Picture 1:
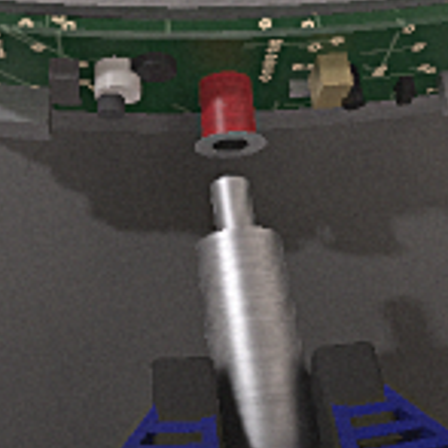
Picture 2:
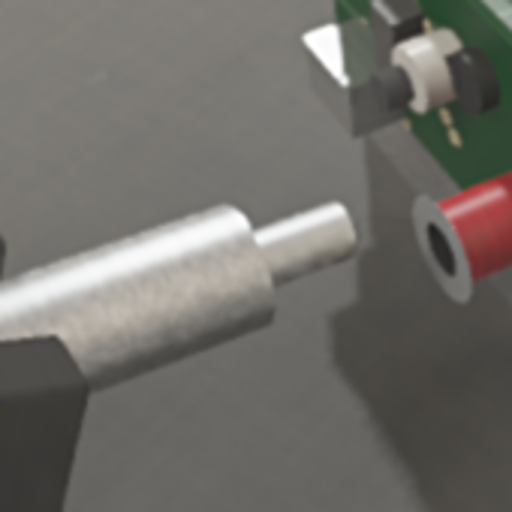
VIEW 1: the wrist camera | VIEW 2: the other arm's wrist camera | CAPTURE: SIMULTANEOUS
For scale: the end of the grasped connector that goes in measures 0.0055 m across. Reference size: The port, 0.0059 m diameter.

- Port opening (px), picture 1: (230, 144)
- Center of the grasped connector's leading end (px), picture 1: (228, 180)
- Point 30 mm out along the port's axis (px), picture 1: (246, 316)
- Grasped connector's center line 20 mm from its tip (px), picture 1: (246, 297)
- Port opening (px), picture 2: (442, 249)
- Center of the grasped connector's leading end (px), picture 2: (349, 228)
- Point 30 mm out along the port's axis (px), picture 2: (159, 374)
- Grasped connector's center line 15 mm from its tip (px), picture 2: (204, 281)
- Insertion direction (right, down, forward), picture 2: [0.85, -0.39, 0.35]
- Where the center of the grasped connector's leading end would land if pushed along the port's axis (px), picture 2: (431, 193)
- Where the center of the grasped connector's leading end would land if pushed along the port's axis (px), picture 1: (224, 129)
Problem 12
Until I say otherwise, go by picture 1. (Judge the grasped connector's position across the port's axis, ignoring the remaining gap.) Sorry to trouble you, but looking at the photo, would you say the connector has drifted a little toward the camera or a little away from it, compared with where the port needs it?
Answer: toward
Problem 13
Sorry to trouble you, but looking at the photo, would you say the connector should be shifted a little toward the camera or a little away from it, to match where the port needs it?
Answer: away
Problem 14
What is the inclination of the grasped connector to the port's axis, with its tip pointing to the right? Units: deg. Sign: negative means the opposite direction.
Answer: -3
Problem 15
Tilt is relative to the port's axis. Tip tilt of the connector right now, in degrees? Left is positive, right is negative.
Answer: +3°
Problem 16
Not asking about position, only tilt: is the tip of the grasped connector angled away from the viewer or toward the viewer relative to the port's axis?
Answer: Away
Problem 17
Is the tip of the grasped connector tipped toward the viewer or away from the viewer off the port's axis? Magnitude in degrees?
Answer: 6° away
